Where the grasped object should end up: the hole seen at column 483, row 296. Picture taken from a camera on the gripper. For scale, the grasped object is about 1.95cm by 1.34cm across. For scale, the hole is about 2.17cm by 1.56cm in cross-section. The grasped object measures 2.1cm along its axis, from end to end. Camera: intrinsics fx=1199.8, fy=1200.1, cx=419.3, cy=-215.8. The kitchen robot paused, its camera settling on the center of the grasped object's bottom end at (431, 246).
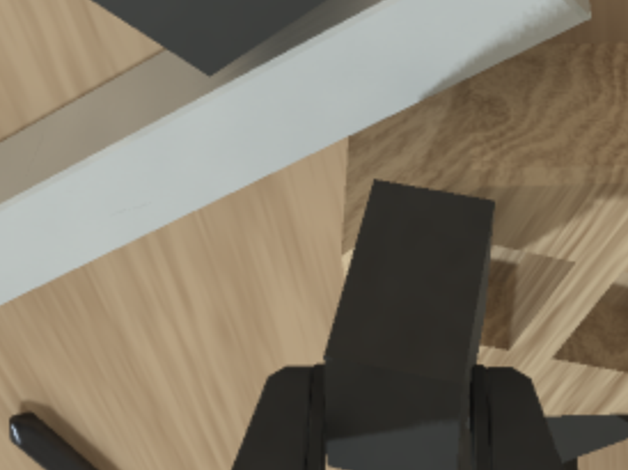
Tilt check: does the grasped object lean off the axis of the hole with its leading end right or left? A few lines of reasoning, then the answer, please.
Leading end at (431, 246)
20 mm back along its center line: (393, 417)
If it were straight, that would be at (432, 429)
The difference has a component of 38.1 px left
At about 10.1 px/mm, that's 38.1 / 10.1 = 3.8 mm
Its back end leans asin(3.8 / 20) = 11° that way, so its leading end points right
So: Right

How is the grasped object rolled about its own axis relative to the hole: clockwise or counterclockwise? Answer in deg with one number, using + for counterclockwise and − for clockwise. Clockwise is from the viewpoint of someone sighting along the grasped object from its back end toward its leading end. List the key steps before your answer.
Across its leading end, its midline runs from (373, 235) to (490, 257)
Matched to the hole, that would run from (376, 224) to (486, 268)
So it's rolled about 18° counterclockwise
So: 18

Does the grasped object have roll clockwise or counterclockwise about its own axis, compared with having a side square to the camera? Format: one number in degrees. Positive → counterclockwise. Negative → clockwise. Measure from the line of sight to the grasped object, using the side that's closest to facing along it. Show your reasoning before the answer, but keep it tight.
Across its leading end, its midline runs from (373, 235) to (490, 257)
Square to the camera, that would run from (373, 231) to (489, 261)
So it's rolled about 6° counterclockwise
So: 6

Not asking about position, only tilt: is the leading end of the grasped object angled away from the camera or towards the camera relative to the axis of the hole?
Away

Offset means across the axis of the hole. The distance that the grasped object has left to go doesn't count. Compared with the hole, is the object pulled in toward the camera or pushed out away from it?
Pulled in

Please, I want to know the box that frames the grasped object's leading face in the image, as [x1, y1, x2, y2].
[373, 178, 495, 310]

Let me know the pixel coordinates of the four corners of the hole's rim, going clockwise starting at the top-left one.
(454, 237), (576, 262), (509, 350), (395, 329)

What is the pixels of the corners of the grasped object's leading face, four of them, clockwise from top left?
(373, 178), (495, 200), (485, 310), (373, 288)

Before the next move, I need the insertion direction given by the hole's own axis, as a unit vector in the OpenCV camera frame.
[0.00, -0.60, 0.80]

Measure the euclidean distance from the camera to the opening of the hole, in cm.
16.1 cm

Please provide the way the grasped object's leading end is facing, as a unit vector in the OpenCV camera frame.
[0.19, -0.52, 0.83]

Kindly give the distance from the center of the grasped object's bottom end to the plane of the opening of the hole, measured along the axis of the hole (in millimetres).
3.9

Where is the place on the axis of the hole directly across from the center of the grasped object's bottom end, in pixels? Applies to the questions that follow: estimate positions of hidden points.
(484, 326)

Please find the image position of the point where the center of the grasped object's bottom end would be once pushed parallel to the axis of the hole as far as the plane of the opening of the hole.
(431, 216)
